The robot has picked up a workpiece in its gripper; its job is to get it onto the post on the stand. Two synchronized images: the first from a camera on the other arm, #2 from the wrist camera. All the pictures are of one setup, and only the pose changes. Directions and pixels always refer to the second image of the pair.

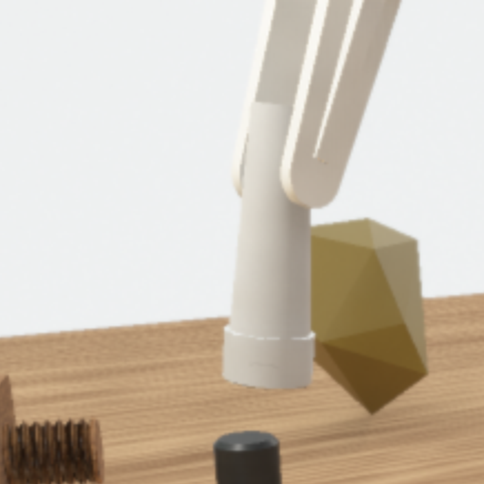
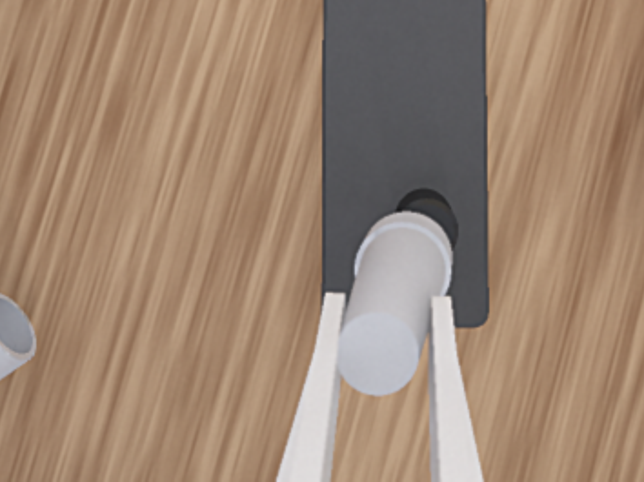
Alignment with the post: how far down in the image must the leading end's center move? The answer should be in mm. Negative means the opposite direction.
-2.9

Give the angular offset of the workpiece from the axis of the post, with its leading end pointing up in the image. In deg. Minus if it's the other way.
4

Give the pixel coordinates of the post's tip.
(427, 231)

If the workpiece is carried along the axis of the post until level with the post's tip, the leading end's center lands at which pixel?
(406, 246)

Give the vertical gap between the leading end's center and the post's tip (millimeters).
11.3 mm

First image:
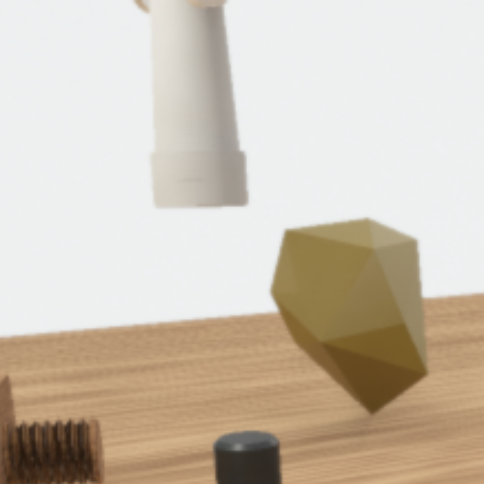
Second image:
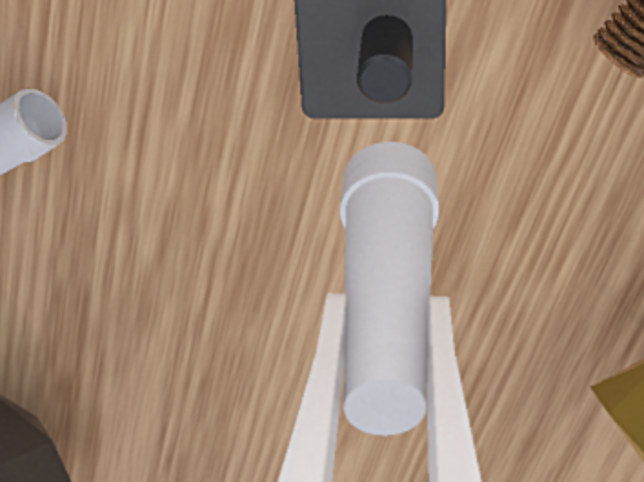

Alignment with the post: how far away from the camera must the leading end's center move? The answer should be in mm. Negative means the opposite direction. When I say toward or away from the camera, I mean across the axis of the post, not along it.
4.3

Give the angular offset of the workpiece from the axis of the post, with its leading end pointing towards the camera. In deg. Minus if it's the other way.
1

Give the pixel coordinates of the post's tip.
(384, 81)

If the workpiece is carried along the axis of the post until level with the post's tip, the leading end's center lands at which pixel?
(395, 65)

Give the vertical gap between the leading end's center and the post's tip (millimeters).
43.1 mm

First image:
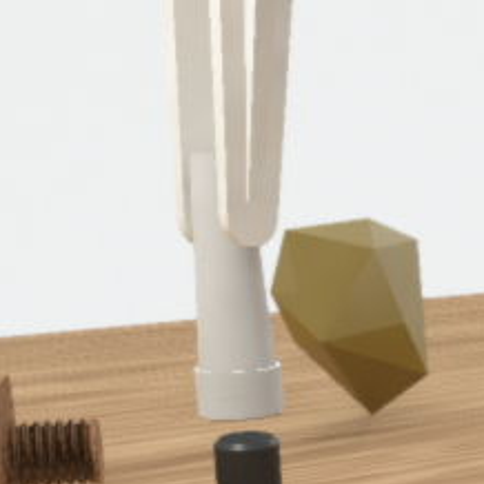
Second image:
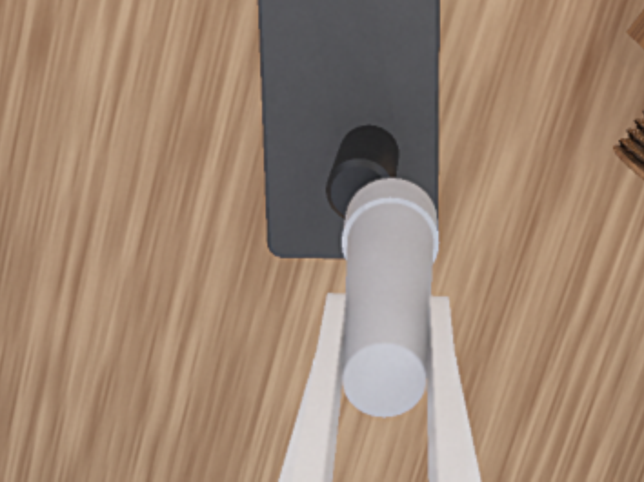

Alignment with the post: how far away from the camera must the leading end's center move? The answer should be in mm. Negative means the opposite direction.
-2.8

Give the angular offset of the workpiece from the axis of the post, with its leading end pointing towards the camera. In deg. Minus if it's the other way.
0

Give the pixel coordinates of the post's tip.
(359, 193)

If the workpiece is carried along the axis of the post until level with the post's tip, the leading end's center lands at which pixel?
(392, 213)

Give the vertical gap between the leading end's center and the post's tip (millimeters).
3.2 mm

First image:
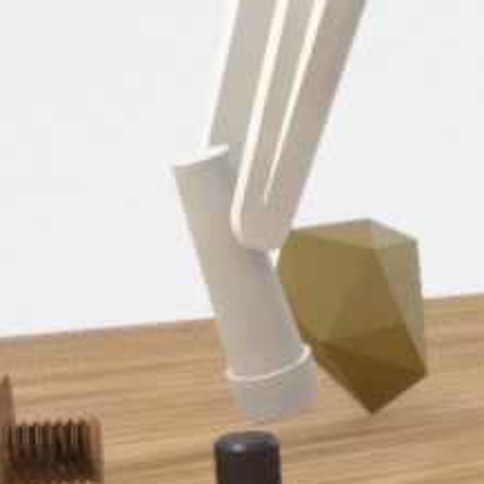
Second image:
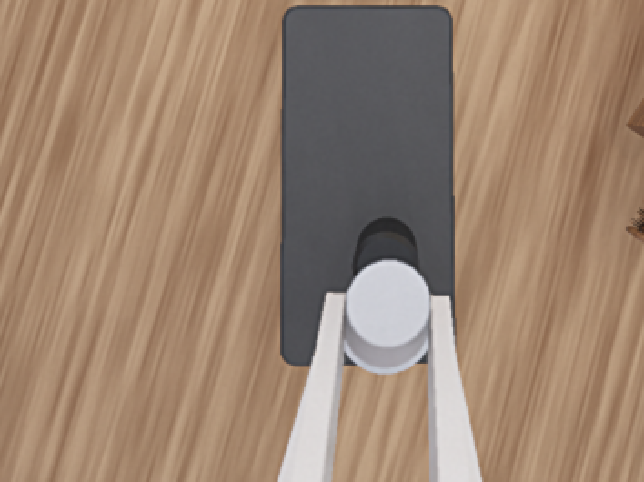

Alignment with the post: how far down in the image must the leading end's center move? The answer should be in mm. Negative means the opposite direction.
-9.5

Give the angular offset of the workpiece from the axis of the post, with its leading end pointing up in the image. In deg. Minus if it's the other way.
-17

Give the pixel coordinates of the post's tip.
(385, 266)

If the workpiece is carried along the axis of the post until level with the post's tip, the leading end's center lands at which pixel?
(386, 317)

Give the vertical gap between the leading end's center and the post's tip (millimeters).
5.1 mm

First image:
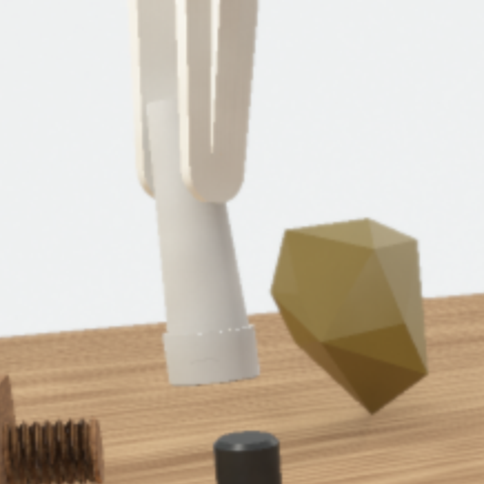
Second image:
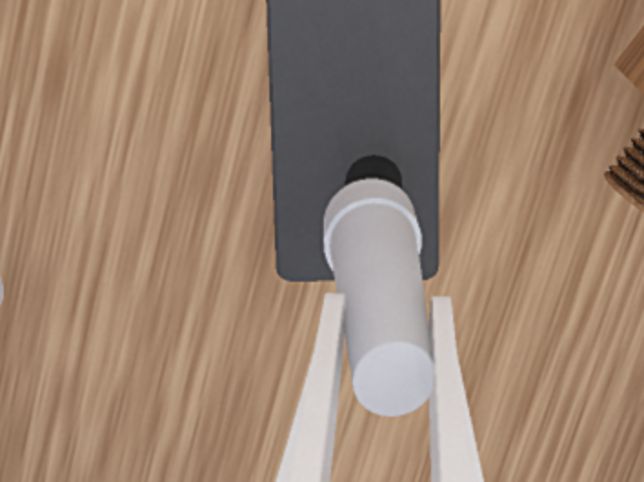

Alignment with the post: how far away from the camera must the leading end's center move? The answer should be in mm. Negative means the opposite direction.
5.7

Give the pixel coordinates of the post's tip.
(369, 222)

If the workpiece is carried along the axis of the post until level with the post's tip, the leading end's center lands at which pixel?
(372, 196)

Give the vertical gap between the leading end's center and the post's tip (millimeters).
12.0 mm
